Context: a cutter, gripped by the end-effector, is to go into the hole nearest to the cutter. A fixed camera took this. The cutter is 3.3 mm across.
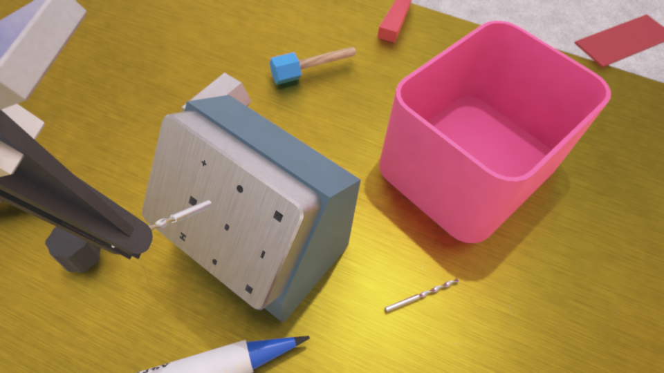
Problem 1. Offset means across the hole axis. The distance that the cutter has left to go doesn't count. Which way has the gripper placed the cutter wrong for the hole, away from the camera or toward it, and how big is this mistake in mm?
Toward the camera, 3.2 mm.

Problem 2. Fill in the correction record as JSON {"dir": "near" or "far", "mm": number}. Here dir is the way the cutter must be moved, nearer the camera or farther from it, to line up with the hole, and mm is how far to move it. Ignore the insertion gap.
{"dir": "far", "mm": 3.2}

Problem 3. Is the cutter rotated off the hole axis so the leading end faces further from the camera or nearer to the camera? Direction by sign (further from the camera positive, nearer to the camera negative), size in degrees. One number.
8

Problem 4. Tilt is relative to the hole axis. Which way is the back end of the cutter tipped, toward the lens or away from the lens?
Toward the lens
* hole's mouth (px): (239, 189)
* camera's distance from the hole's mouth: 21.6 cm
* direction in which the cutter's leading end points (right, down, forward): [0.37, -0.22, 0.90]
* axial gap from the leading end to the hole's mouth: 0.0232 m
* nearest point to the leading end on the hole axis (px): (202, 204)
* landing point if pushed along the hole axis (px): (245, 188)
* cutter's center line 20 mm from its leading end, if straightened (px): (170, 219)
